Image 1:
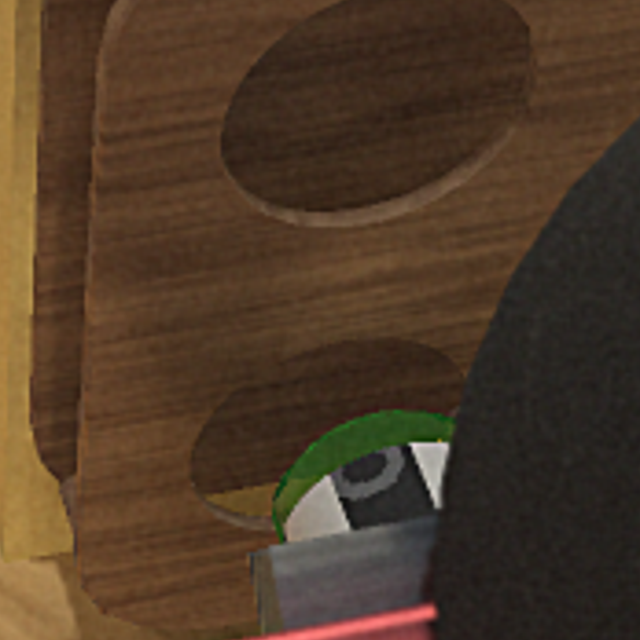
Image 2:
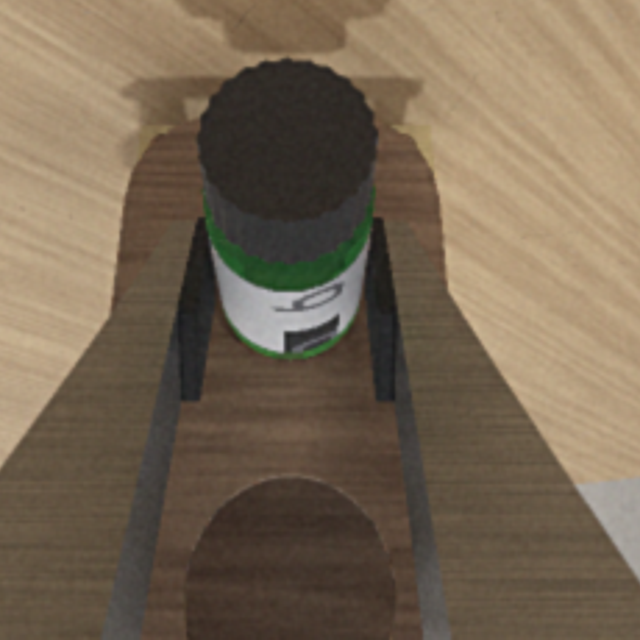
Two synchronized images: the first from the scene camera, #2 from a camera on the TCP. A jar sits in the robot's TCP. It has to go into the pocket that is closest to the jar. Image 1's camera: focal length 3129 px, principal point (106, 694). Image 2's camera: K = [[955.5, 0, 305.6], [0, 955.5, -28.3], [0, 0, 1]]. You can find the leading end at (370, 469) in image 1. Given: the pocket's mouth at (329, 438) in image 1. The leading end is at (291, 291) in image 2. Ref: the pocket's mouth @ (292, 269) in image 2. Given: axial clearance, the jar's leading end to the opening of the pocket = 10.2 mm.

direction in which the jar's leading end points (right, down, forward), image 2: [-0.01, 0.60, 0.80]

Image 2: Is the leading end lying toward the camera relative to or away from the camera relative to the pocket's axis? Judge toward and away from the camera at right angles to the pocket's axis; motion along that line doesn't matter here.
toward

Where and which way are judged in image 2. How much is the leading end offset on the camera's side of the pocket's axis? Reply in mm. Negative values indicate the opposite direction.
7
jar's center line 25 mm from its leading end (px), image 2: (289, 227)
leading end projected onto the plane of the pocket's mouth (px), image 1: (337, 390)
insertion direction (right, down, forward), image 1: [-0.26, -0.79, 0.55]

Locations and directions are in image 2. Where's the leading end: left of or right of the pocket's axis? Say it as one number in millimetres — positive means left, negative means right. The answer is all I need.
0

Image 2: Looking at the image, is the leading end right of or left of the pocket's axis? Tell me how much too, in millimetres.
0 mm
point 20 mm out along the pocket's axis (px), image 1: (393, 596)
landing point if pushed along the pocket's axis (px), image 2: (291, 313)
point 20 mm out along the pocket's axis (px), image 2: (291, 219)
